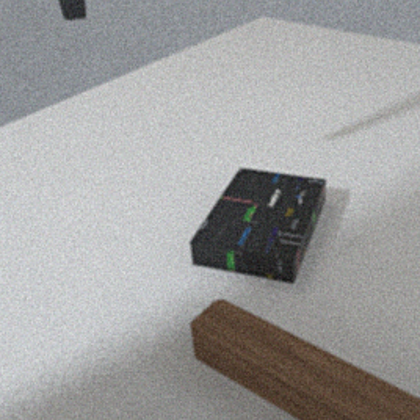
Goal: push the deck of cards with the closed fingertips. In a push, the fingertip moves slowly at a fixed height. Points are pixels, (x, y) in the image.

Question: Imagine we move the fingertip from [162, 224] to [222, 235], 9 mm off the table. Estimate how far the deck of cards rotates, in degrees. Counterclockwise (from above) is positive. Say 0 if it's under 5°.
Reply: 14
